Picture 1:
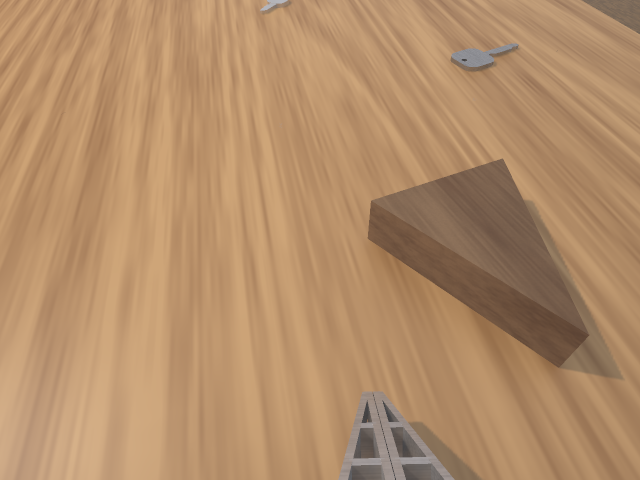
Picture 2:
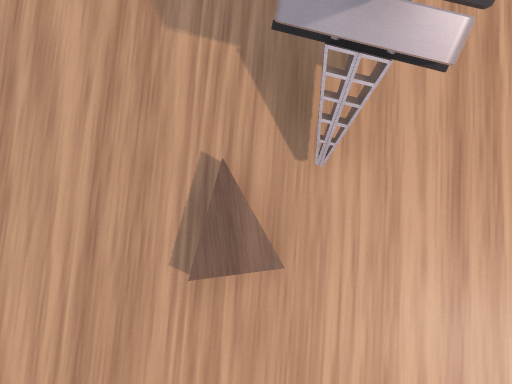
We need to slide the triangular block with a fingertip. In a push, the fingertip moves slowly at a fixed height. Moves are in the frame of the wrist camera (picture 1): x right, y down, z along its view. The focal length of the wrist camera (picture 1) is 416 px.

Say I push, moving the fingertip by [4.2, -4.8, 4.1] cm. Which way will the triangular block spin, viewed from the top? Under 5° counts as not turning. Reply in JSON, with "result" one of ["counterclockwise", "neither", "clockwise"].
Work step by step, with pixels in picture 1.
The push goes from [372, 399] to [462, 244].
In picture 1, it goes mostly up.
The center of mass is at [471, 239]. Projected to the push's height, it's at [473, 234].
The push's line passes through the center of mass.
Pushing up, through the center of mass, slides it with almost no turn.
Answer: {"result": "neither"}
